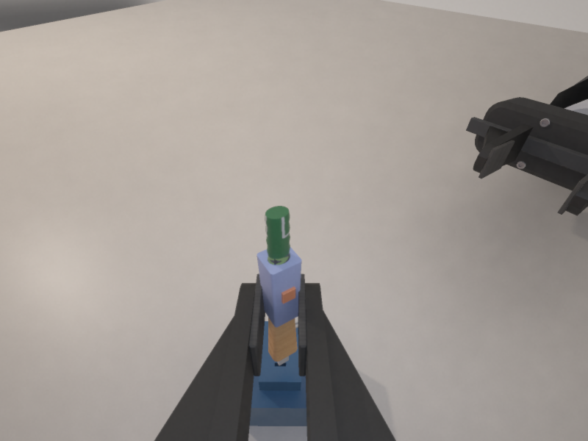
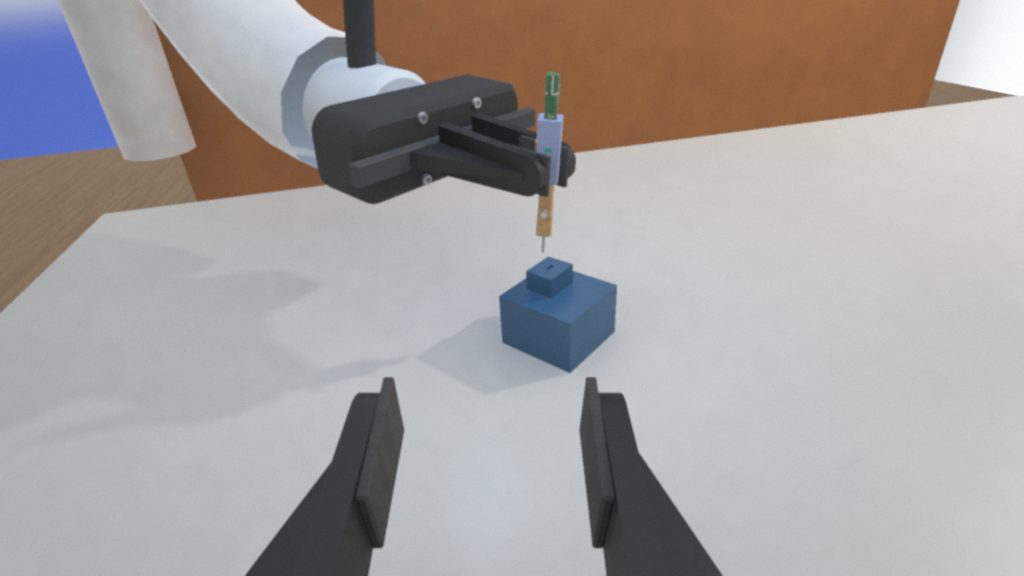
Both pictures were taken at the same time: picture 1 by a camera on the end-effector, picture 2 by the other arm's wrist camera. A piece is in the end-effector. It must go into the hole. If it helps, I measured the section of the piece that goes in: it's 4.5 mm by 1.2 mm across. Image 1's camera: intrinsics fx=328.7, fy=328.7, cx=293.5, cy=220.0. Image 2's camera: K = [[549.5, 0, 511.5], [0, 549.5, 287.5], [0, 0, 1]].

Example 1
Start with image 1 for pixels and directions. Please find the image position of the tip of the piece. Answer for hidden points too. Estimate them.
(283, 361)
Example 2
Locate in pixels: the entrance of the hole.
(280, 364)
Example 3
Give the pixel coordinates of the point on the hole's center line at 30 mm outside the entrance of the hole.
(279, 329)
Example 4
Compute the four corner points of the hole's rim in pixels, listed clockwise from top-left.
(274, 362), (286, 362), (286, 366), (274, 366)
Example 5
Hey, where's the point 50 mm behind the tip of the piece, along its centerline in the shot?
(279, 277)
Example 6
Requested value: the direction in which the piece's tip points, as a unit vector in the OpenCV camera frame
[0.00, 0.77, 0.63]
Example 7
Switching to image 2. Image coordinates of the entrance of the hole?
(549, 267)
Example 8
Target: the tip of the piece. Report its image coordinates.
(543, 250)
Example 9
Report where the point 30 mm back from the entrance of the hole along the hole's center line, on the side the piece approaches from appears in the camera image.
(548, 205)
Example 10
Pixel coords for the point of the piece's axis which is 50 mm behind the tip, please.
(549, 139)
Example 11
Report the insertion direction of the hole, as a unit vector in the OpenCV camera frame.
[0.05, 0.86, 0.51]
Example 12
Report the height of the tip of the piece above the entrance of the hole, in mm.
8.5 mm
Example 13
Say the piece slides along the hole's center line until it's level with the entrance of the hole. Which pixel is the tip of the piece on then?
(543, 267)
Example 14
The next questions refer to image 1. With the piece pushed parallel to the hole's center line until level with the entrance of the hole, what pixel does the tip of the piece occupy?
(283, 370)
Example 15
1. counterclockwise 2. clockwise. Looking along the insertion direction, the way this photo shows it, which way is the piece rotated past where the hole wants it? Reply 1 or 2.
1
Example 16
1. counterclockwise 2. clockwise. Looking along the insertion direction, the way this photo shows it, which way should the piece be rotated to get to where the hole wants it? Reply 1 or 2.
2
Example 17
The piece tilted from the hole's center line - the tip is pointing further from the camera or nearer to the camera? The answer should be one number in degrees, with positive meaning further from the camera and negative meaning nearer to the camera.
-5
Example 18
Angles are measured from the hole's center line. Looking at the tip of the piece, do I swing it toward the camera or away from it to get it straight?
Away
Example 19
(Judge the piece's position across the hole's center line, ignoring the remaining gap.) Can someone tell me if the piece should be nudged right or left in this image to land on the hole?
It should be nudged left.
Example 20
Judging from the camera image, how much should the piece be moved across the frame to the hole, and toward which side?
1.2 mm toward the left
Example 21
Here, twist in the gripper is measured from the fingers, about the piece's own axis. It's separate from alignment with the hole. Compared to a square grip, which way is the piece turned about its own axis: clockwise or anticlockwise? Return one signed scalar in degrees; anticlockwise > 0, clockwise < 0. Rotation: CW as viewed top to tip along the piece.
32
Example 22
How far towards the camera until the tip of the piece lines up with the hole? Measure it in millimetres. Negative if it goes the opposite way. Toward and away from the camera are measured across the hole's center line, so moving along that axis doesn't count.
-2.5
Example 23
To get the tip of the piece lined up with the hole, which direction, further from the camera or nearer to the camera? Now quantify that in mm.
further, 2.5 mm
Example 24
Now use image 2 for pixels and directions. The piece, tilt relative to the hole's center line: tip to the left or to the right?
left
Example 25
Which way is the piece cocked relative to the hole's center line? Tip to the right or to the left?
left
